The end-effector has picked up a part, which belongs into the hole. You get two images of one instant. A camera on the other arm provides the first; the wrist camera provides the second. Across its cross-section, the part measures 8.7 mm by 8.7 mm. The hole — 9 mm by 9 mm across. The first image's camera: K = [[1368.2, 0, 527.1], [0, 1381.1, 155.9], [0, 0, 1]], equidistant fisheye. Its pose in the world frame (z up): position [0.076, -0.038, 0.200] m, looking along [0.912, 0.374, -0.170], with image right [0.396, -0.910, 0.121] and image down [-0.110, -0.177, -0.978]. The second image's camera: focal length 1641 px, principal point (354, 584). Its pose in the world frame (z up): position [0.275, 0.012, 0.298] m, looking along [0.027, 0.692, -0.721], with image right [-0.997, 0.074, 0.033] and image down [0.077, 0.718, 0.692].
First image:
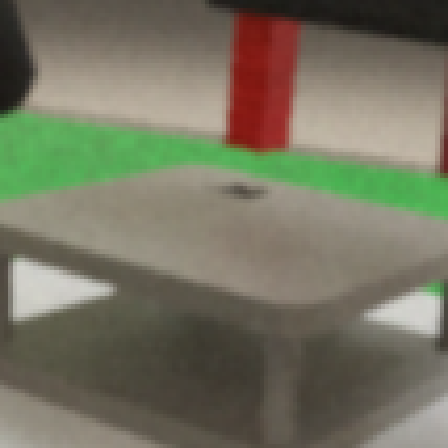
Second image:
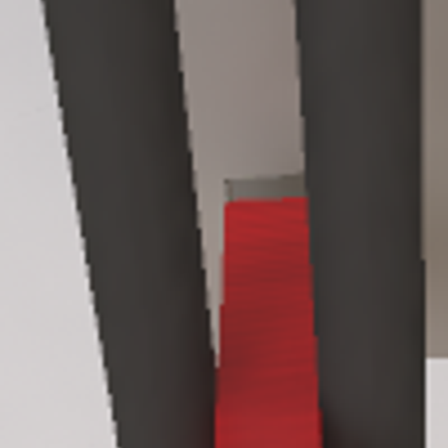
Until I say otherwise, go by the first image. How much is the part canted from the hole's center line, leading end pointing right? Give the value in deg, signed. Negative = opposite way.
0

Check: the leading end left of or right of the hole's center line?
right

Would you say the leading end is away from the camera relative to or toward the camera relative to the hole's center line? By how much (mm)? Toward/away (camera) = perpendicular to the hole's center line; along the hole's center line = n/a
toward, 1.7 mm
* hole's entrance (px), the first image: (241, 190)
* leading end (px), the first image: (256, 148)
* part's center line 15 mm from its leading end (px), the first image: (264, 67)
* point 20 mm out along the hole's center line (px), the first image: (250, 85)
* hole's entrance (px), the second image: (274, 215)
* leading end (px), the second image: (271, 235)
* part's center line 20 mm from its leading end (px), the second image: (271, 351)
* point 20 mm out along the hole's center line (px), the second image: (273, 322)
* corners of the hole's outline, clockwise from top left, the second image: (226, 181), (312, 174), (319, 248), (237, 254)
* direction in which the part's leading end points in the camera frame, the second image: [-0.03, -0.69, 0.72]
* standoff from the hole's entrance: 8.6 mm
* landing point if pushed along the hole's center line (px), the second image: (271, 191)
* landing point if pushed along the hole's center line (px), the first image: (253, 193)
